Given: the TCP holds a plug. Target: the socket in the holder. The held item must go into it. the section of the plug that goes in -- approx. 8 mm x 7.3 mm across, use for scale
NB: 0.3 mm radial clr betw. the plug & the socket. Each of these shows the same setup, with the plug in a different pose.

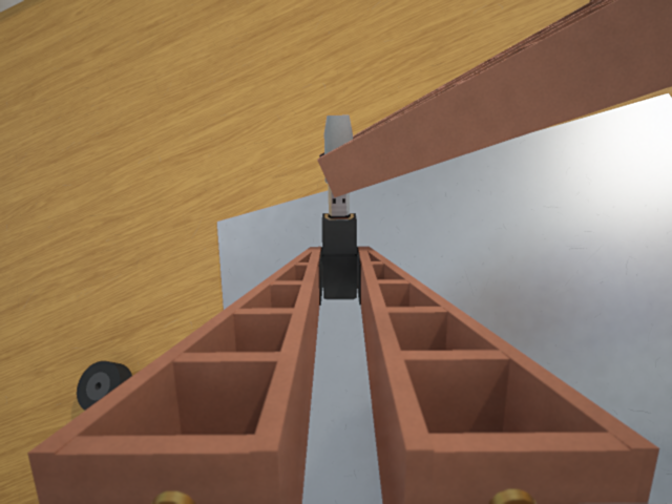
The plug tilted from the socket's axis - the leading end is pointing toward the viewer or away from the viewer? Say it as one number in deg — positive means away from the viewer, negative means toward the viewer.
0

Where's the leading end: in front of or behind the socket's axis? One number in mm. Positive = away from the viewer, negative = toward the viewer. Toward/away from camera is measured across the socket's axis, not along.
0.0

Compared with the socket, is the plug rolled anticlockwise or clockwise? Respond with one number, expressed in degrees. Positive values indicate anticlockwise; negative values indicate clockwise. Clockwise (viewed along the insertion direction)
0
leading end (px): (339, 214)
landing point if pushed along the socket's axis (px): (339, 216)
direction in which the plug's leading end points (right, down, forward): [0.01, 0.95, 0.30]
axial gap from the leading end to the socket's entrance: 1.0 mm

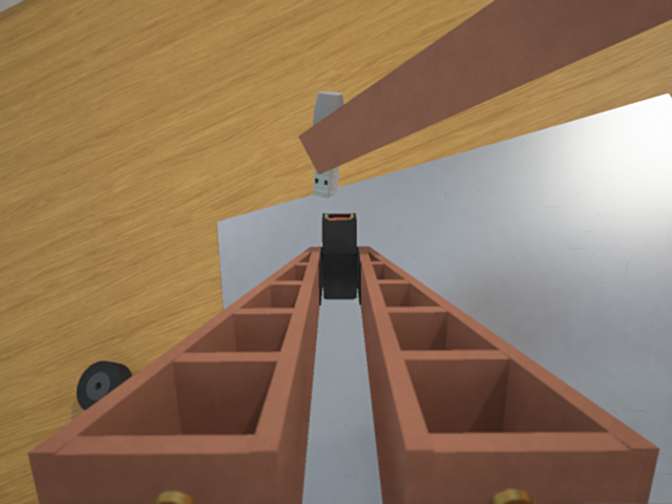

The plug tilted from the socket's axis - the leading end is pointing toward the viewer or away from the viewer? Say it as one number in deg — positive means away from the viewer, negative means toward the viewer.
+9

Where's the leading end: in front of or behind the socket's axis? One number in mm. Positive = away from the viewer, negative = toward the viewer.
0.0

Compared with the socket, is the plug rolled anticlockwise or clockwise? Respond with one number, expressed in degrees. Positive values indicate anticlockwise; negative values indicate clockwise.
-19
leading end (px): (323, 193)
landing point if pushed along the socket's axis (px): (324, 216)
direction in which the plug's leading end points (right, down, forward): [-0.07, 0.89, 0.44]
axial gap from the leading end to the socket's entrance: 8.7 mm

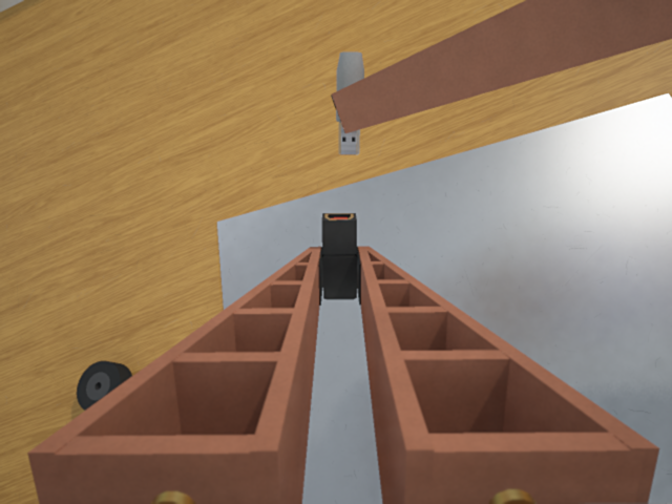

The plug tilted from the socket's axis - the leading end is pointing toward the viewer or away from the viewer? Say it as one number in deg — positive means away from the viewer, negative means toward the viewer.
0

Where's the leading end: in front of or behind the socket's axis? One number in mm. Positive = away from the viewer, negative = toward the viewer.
+10.3

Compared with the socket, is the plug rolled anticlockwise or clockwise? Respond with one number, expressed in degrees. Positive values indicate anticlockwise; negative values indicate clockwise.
-3
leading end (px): (348, 154)
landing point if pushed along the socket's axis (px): (349, 210)
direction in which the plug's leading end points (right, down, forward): [-0.01, 0.95, 0.30]
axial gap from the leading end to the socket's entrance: 22.2 mm

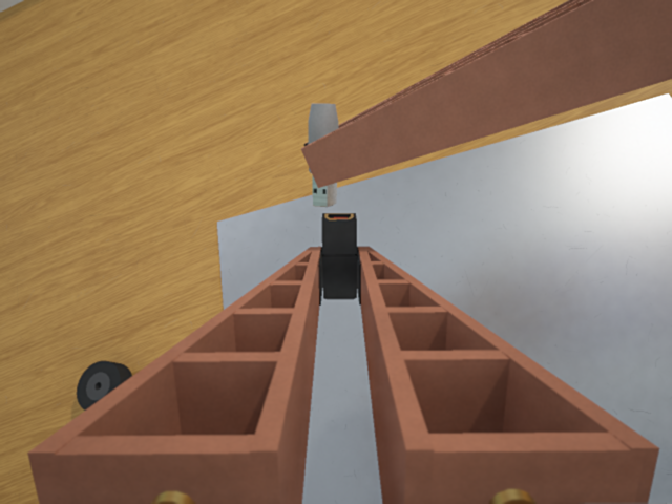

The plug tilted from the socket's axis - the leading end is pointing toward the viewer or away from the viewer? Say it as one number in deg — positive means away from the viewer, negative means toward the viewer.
+2

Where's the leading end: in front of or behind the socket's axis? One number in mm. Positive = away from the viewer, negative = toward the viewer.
-0.9

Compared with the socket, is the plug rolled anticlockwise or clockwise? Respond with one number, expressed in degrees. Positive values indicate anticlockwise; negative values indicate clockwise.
-19
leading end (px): (323, 204)
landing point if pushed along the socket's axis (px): (323, 217)
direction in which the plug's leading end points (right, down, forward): [-0.01, 0.94, 0.33]
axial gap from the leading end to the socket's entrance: 4.9 mm

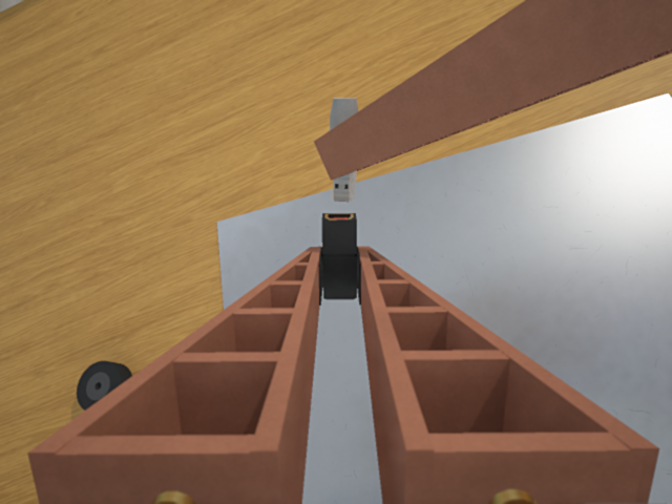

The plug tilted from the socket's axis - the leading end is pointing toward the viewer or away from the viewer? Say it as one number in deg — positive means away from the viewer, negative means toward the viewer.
+3

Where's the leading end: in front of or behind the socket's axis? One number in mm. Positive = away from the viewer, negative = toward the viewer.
0.0

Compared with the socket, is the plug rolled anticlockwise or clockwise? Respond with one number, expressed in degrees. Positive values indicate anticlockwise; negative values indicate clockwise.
-12
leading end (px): (343, 199)
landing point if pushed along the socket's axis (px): (343, 216)
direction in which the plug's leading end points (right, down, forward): [-0.01, 0.93, 0.36]
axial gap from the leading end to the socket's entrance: 6.6 mm

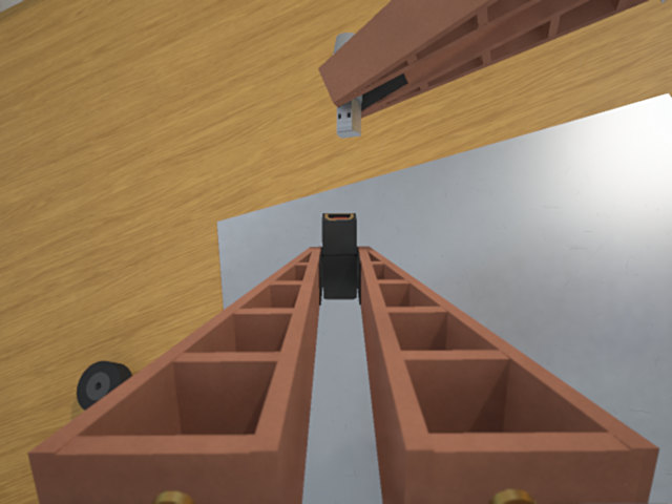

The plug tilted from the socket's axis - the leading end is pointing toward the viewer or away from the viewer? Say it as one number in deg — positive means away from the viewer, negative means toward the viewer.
-20

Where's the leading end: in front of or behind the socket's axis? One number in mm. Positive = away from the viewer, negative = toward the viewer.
+2.6

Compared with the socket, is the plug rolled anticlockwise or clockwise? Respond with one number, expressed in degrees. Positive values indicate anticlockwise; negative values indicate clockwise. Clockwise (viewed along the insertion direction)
-20
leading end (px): (347, 134)
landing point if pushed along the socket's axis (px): (348, 215)
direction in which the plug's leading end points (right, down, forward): [0.00, 1.00, -0.04]
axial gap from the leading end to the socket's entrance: 29.9 mm

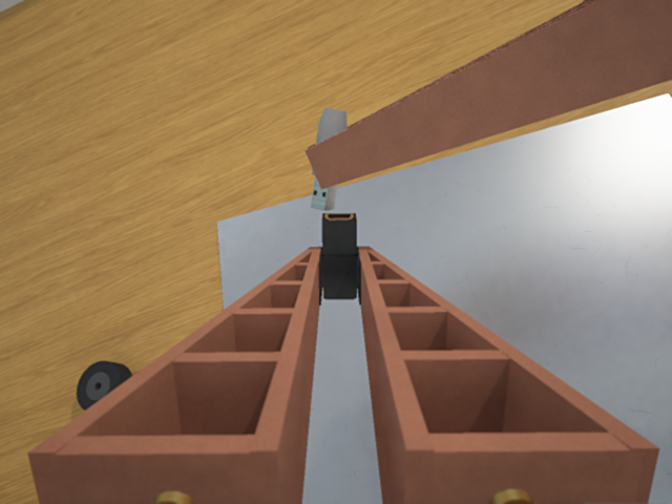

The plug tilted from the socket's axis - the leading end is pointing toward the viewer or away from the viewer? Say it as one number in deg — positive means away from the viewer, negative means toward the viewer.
-4

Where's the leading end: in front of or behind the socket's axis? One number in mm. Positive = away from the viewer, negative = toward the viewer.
+0.2

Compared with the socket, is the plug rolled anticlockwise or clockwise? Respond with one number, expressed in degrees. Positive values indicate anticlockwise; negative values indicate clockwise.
-20
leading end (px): (321, 208)
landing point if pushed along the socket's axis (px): (321, 216)
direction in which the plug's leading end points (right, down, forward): [-0.15, 0.96, 0.23]
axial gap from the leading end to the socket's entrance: 3.3 mm

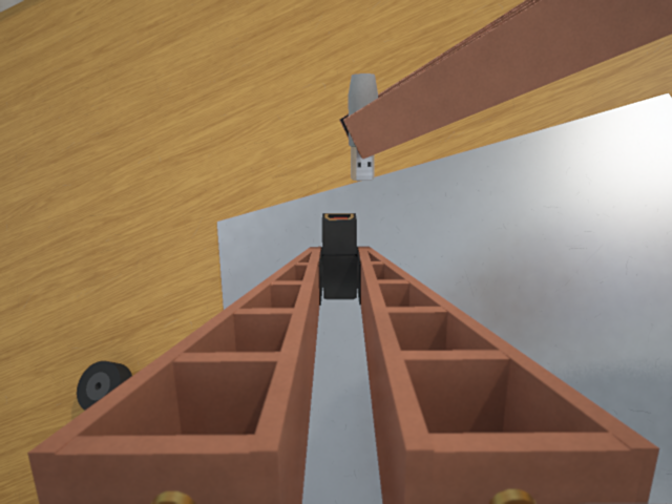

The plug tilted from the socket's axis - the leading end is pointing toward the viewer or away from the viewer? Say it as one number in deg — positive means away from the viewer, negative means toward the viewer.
-3

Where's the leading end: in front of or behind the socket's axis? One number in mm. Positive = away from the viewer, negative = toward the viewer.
-1.6

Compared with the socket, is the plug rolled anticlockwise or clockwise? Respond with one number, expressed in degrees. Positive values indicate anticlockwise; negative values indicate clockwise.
+5
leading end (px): (362, 179)
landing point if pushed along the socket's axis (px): (362, 217)
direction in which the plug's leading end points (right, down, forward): [0.01, 0.97, 0.26]
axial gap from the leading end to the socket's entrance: 14.1 mm
